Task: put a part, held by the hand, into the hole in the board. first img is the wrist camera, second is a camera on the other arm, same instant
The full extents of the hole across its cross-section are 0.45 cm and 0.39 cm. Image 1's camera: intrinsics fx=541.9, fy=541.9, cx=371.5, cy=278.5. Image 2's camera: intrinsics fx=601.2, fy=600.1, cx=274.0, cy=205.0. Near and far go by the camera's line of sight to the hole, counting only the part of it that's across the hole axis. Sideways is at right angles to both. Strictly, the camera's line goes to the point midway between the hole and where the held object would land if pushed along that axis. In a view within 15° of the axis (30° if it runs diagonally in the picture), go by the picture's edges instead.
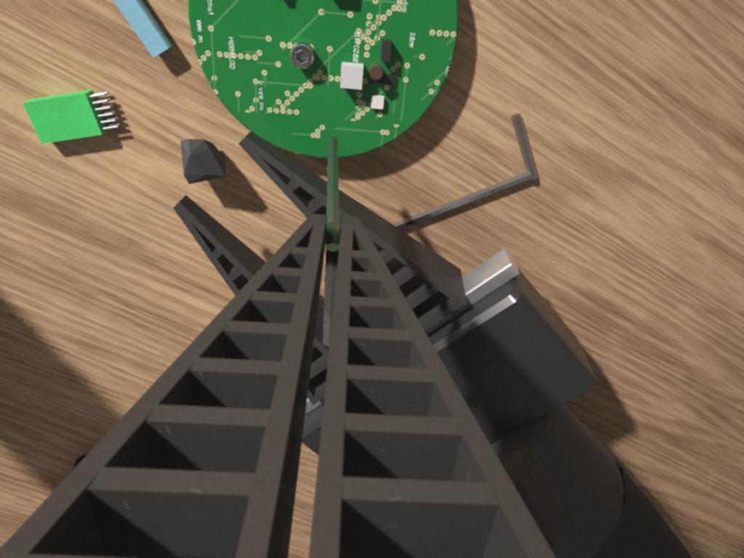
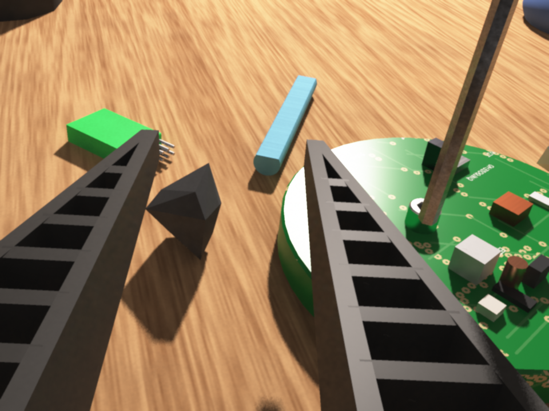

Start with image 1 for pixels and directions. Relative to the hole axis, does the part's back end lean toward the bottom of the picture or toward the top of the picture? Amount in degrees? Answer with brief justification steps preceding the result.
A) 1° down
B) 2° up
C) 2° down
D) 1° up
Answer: Leading end at (332, 141)
50 mm back along its center line: (332, 202)
If it were straight, that would be at (323, 196)
The difference has a component of 6.2 px toward the bottom of the picture
At about 3.3 px/mm, that's 6.2 / 3.3 = 1.9 mm
Its back end leans asin(1.9 / 50) = 2° that way, so its leading end points toward the top of the picture
Answer: C

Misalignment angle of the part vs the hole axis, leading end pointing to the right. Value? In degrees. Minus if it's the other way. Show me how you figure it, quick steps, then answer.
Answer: Leading end at (332, 141)
50 mm back along its center line: (332, 202)
If it were straight, that would be at (323, 196)
The difference has a component of 9.1 px to the right
At about 3.56 px/mm, that's 9.1 / 3.56 = 2.6 mm
Its back end leans asin(2.6 / 50) = 3° that way, so its leading end points to the left
Answer: -3

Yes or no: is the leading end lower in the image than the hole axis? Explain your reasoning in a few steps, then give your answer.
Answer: Leading end at (332, 141), hole at (301, 56)
Gap along the axis ≈ 14.7 mm
Pushed straight in, it lands at (334, 129)
Its miss has a component of 72.3 px toward the bottom of the picture
Scale that way ≈ 2.8 px/mm
Offset = 72.3 / 2.8 = 25.8 mm
Answer: yes

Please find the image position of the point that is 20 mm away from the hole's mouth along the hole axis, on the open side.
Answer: (295, 67)

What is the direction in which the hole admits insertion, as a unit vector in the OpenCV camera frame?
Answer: [-0.01, -0.53, 0.85]

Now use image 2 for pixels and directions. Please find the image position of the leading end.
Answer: (427, 220)

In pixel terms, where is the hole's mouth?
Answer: (425, 206)

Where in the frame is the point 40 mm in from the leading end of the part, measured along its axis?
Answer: (493, 34)

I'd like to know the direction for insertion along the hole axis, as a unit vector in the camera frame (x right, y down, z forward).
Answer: [-0.10, 0.81, 0.57]

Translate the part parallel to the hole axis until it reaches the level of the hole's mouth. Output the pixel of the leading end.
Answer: (410, 273)

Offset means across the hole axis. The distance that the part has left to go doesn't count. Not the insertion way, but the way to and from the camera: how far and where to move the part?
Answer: 28.0 mm farther from the camera

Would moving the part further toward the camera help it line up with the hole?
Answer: No
